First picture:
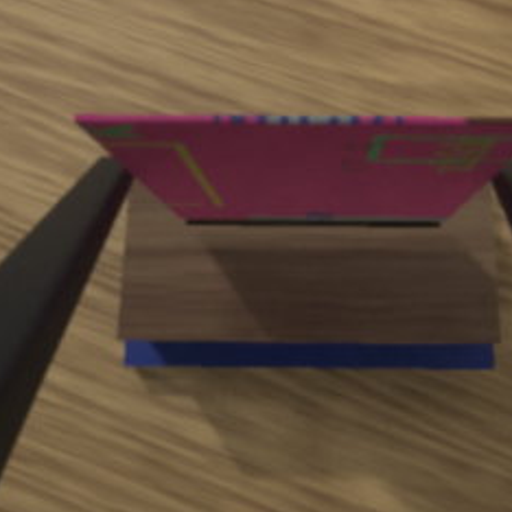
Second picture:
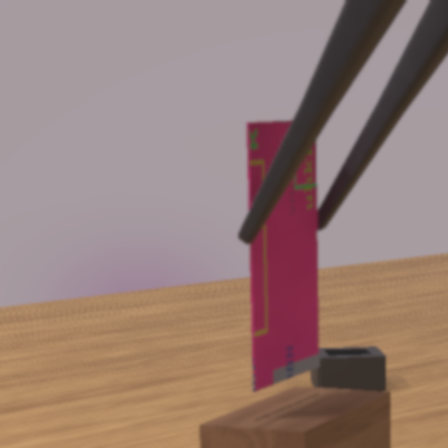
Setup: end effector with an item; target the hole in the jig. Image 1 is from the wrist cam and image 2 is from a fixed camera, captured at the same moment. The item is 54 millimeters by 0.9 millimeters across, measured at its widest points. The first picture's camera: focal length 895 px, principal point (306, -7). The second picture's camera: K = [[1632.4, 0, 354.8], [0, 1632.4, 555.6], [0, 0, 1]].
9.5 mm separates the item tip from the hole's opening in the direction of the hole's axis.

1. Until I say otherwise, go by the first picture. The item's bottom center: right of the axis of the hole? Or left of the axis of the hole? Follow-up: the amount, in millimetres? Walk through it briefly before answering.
Bottom at (313, 217), hole at (312, 223)
Gap along the axis ≈ 9.5 mm
Pushed straight in, it lands at (313, 223)
Its miss has a component of 0.1 px right
Scale that way ≈ 4.7 px/mm
Offset = 0.1 / 4.7 = 0.0 mm
Answer: 0.0 mm
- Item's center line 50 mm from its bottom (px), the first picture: (312, 174)
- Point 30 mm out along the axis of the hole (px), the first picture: (313, 202)
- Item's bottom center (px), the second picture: (287, 379)
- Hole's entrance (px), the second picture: (288, 406)
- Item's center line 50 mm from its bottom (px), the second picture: (284, 231)
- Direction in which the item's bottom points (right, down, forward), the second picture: [0.01, 0.96, 0.27]
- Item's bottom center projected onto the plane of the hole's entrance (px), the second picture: (288, 406)
